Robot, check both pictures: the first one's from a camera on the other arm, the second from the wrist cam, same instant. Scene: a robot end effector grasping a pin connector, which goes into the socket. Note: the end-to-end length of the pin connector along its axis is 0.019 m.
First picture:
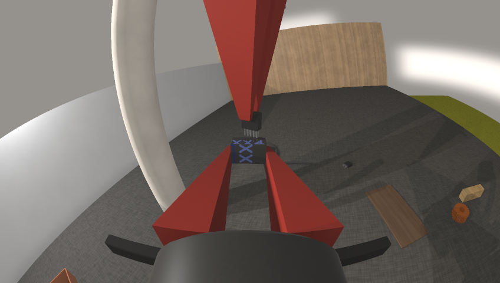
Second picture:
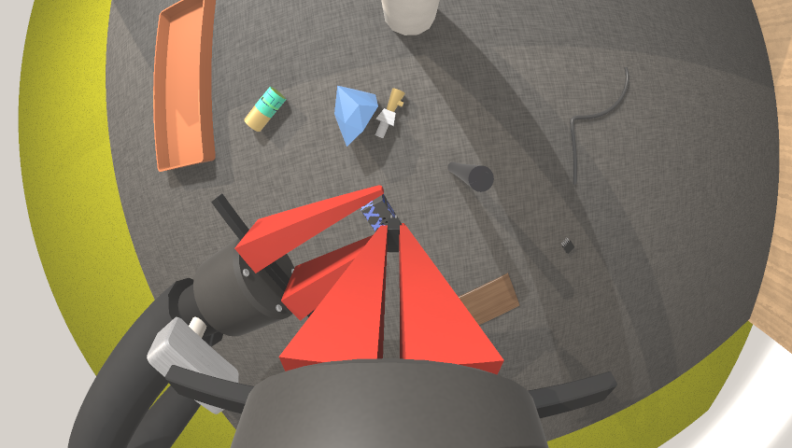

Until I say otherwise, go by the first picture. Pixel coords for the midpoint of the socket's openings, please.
[252, 140]

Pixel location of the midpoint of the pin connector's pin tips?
[251, 135]

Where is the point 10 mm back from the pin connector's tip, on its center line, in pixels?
[251, 123]

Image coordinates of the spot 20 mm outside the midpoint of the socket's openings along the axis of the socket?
[252, 114]

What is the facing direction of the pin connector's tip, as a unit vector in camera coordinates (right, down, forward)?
[0.01, 0.89, 0.46]

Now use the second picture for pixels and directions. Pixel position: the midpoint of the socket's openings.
[386, 226]

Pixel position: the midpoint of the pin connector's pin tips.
[393, 223]

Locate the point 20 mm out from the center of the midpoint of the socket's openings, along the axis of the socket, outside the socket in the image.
[389, 244]

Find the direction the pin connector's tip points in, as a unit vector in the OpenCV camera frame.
[0.00, -0.45, 0.89]

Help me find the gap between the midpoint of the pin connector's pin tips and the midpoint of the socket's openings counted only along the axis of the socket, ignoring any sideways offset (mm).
1.9 mm

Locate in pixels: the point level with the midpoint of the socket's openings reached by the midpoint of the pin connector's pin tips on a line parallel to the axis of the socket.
[393, 222]

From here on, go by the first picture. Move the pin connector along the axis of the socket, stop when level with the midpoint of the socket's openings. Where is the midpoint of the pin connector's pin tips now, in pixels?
[251, 137]

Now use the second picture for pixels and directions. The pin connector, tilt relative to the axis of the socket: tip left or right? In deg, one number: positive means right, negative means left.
5

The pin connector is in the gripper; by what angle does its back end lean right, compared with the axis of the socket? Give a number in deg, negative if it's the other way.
-5

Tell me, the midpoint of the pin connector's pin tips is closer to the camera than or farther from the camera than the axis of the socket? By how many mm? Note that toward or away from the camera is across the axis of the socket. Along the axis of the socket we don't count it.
Closer, 2.2 mm

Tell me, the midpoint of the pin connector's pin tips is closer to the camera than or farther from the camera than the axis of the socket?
Closer

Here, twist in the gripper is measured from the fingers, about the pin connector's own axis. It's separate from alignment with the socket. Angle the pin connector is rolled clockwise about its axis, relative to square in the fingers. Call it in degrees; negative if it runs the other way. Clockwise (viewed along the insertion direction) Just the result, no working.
0

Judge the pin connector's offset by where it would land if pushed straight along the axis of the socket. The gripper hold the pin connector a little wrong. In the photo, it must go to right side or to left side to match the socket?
Left side

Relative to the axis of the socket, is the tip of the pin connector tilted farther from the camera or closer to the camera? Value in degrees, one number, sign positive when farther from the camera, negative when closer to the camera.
-1

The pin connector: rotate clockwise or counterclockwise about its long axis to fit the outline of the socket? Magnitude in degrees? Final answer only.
Counterclockwise, 30°

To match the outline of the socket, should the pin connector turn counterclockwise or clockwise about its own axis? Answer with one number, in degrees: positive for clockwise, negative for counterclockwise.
-30

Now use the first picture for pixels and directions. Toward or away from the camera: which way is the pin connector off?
Away from the camera

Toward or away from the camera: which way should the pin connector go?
Toward the camera
